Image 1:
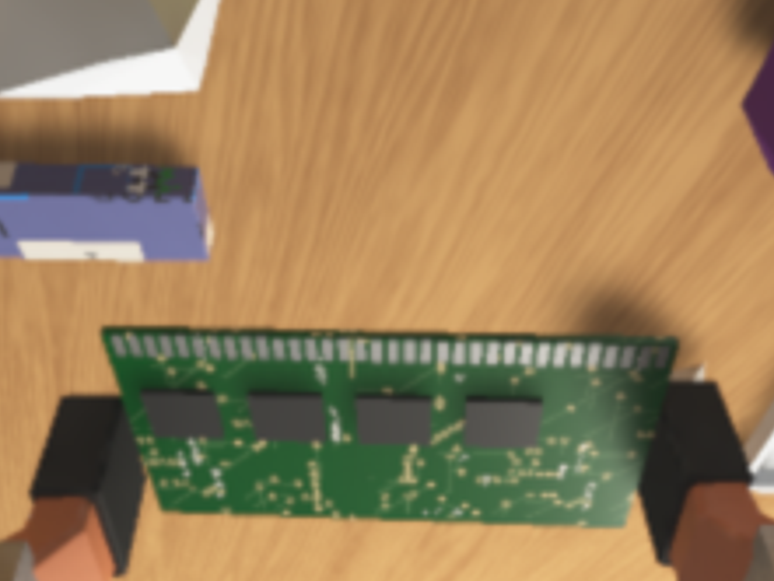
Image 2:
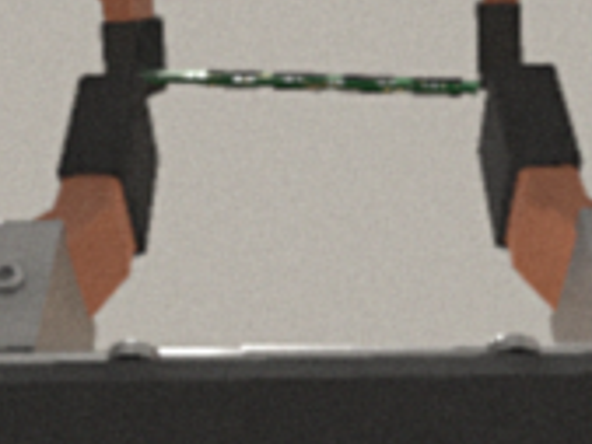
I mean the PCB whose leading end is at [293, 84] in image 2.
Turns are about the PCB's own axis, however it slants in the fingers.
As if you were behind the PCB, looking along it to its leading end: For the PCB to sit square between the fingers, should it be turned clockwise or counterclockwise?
clockwise

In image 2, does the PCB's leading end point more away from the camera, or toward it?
toward
